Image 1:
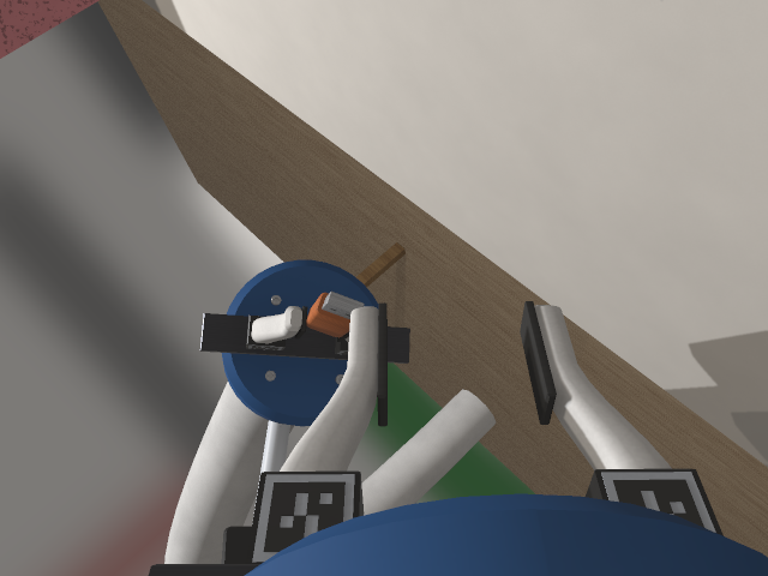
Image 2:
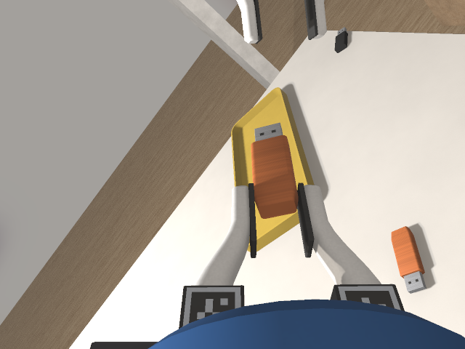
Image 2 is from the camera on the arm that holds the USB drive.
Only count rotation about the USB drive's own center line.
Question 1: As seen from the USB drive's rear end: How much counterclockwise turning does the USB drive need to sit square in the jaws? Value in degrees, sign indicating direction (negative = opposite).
-16

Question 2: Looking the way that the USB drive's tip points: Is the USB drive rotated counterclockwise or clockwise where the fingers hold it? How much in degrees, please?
Counterclockwise, 16°

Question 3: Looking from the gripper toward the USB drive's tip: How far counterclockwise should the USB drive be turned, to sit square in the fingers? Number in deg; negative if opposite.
-16

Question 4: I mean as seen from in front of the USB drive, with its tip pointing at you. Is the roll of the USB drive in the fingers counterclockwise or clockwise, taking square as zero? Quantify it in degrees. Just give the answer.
Clockwise, 16°
